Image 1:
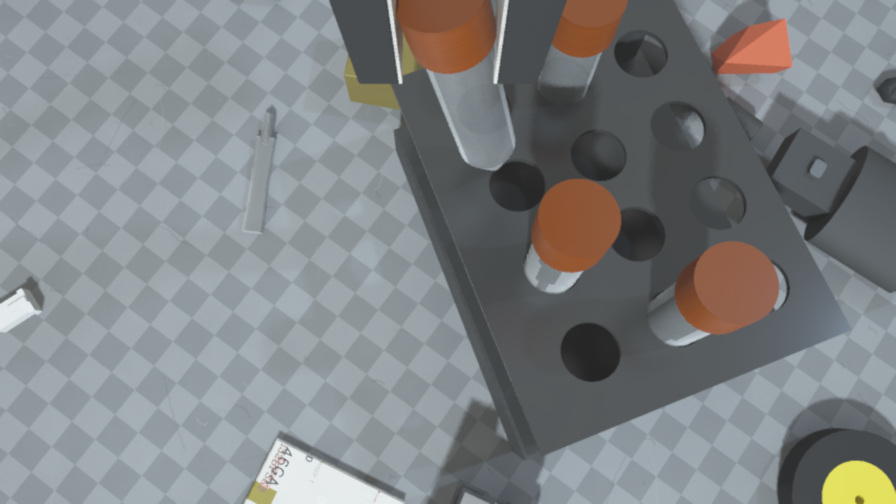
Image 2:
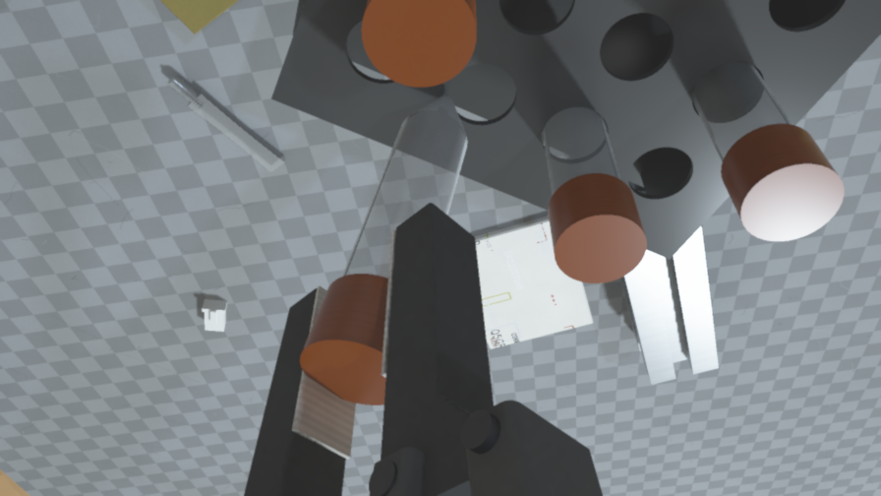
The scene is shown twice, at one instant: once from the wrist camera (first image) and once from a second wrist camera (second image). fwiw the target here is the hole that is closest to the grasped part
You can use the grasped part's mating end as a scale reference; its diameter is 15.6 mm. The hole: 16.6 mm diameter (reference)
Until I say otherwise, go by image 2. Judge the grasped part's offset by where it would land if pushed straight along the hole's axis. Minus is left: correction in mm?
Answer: 8.8 mm

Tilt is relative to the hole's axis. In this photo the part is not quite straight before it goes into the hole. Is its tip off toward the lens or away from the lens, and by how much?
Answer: Toward the lens, 5°

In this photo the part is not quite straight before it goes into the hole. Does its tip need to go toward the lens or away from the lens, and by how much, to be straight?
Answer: Away from the lens, 5°

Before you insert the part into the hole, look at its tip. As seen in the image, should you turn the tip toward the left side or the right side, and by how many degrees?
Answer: The left side, 10 degrees

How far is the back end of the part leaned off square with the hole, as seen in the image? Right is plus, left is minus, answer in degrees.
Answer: -10°

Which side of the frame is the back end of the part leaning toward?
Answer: Left
